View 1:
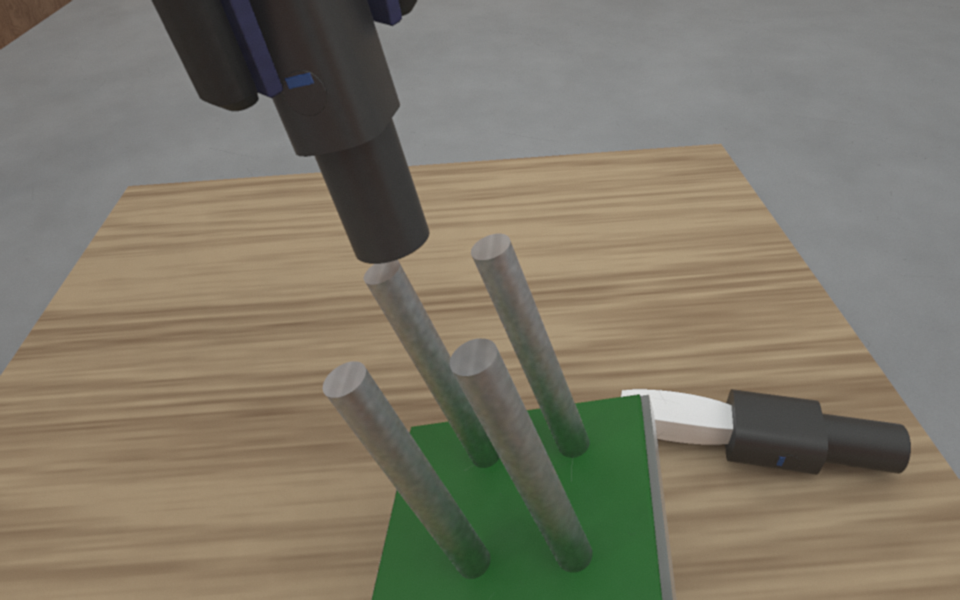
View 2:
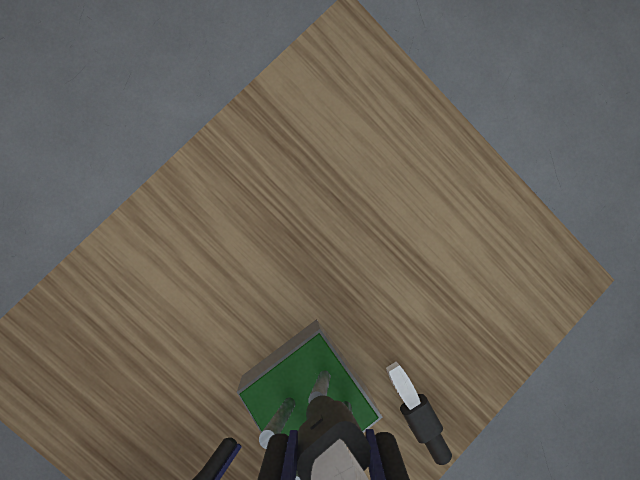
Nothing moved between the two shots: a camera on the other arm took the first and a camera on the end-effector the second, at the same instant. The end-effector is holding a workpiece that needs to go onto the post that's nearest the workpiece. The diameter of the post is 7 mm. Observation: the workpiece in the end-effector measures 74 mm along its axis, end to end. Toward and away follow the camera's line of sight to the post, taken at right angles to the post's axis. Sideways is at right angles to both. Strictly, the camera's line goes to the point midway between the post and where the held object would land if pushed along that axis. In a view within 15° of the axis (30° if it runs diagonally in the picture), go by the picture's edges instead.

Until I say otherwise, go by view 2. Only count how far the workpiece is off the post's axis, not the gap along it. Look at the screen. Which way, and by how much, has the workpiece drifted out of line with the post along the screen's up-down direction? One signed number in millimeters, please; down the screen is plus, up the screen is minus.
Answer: +3 mm
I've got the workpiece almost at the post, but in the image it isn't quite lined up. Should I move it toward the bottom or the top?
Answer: top
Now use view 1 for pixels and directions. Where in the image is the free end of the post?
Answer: (381, 271)
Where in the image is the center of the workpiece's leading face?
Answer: (392, 243)
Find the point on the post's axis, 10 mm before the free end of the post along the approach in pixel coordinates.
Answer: (356, 226)
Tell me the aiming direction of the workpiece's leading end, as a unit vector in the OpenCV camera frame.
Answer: [0.24, 0.81, 0.54]
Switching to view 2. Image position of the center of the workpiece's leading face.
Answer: (322, 413)
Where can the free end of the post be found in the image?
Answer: (316, 400)
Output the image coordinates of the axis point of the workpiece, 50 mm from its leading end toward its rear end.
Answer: (337, 471)
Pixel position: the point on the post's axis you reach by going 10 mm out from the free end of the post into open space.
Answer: (314, 407)
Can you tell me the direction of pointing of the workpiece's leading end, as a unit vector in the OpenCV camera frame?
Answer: [-0.07, 0.23, 0.97]
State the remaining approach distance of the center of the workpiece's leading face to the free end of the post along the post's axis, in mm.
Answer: 5 mm
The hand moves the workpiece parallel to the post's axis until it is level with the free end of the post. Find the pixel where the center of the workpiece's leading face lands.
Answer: (323, 409)
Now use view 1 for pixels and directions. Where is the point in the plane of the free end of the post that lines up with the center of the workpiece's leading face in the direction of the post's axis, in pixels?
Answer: (404, 265)
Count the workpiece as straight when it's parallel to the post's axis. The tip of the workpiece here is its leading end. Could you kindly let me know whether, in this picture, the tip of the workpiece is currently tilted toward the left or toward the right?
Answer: The tip is tilted toward the left.
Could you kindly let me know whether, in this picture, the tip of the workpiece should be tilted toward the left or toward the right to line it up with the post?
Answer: The tip should be tilted toward the right.
